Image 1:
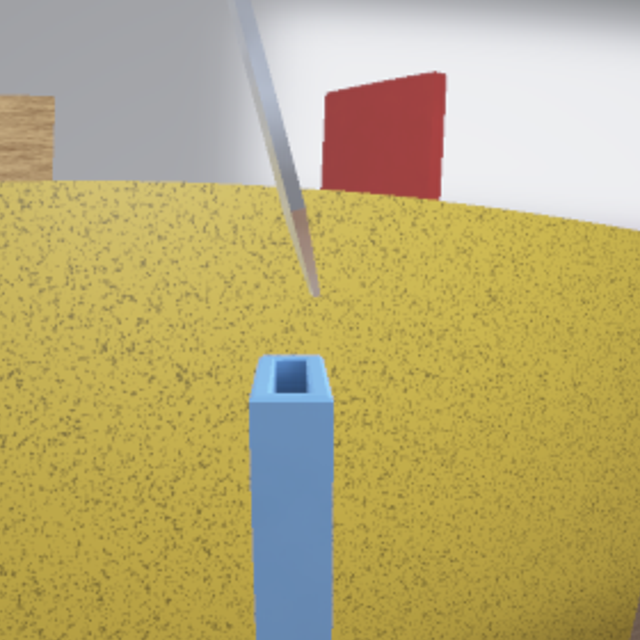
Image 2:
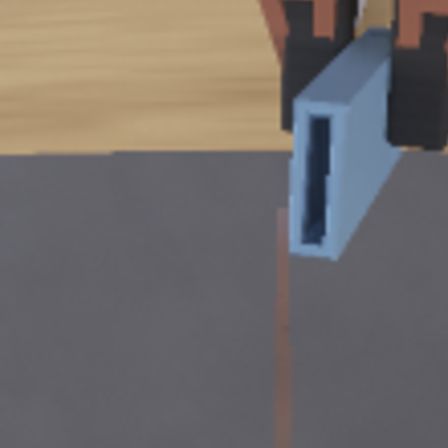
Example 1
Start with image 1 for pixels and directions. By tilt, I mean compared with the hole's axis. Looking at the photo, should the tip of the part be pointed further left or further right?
It should be pointed further left.
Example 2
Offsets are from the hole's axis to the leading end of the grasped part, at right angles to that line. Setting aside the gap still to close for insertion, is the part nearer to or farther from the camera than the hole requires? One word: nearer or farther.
farther
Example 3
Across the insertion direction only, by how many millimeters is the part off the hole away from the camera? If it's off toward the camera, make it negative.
+6.3 mm
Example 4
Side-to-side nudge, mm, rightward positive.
-2.2 mm
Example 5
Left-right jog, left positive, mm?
2.2 mm
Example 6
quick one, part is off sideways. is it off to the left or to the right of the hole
to the right
